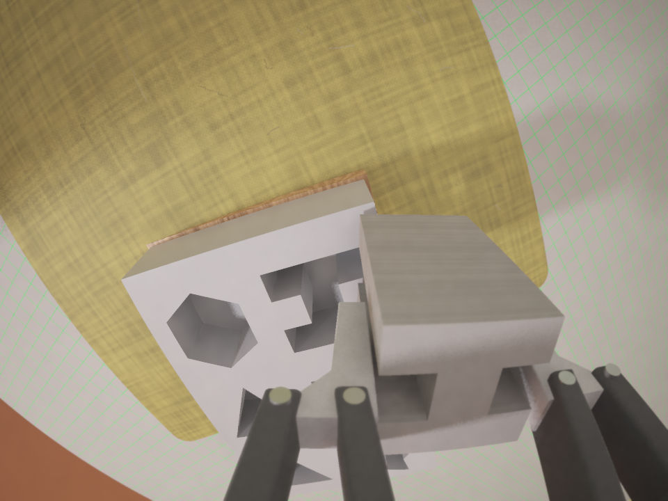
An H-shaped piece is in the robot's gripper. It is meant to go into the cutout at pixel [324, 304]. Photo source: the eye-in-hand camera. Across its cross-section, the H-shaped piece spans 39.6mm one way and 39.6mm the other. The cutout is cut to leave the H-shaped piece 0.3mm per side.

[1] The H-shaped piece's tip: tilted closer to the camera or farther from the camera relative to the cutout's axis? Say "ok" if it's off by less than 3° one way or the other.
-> ok
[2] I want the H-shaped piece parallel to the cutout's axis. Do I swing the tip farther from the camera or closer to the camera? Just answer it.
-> Closer
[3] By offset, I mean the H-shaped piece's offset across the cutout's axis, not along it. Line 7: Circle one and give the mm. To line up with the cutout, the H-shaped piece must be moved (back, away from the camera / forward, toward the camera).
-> Back, away from the camera, 11 mm
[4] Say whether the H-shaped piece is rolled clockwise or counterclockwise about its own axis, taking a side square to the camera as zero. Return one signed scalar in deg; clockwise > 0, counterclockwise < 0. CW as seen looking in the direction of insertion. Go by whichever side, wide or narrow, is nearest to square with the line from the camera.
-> 26.1
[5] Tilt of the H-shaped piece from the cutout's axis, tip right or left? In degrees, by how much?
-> Right, 1.4°
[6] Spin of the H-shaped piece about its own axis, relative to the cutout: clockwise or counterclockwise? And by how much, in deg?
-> Clockwise, 16.6°
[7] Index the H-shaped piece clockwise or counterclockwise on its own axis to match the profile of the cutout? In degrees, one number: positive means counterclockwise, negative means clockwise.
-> 16.6
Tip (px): (410, 265)
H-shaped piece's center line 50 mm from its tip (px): (443, 343)
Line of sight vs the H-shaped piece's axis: 27.0°
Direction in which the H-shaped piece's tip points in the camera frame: [0.00, -0.38, 0.92]
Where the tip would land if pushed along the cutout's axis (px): (408, 261)
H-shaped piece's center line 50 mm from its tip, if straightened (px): (448, 348)
